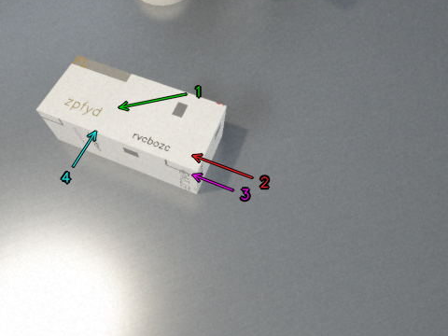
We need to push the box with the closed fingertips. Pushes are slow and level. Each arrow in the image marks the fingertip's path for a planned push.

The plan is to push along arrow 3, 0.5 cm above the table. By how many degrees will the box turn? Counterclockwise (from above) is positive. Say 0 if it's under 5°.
0
